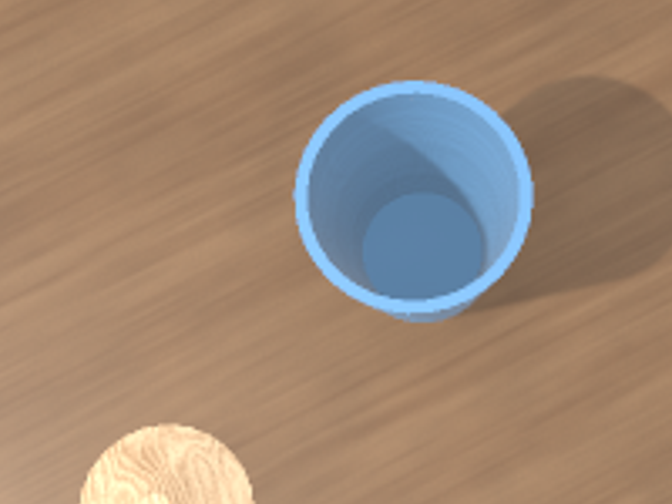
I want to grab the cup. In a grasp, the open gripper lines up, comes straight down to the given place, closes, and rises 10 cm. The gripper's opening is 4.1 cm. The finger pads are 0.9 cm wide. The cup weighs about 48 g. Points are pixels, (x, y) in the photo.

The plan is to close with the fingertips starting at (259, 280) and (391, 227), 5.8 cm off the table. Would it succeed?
Yes
